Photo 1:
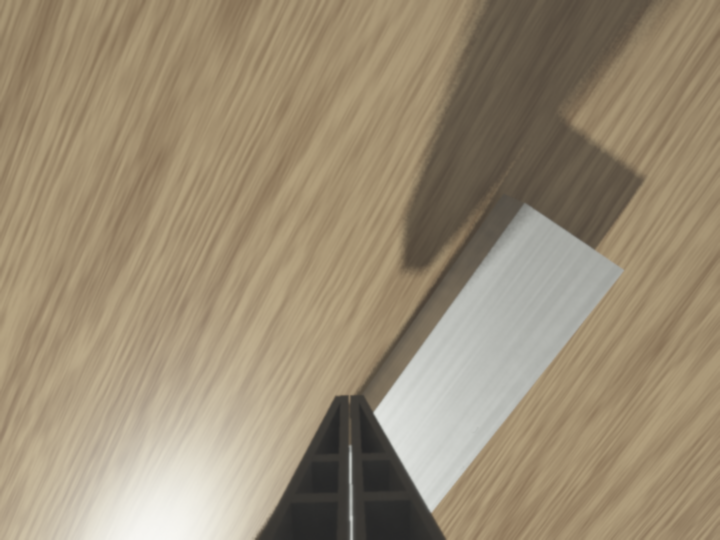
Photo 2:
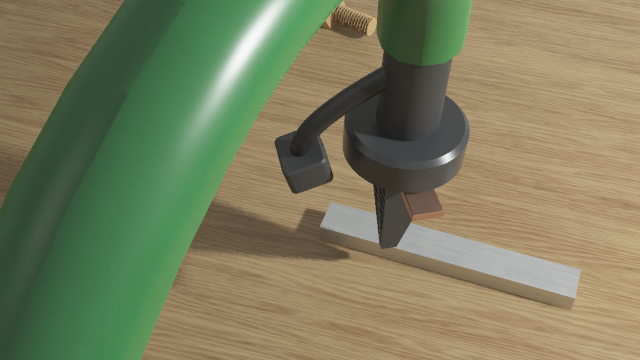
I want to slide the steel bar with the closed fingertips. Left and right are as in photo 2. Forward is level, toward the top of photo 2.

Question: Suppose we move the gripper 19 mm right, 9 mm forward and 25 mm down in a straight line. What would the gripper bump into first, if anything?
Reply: The steel bar
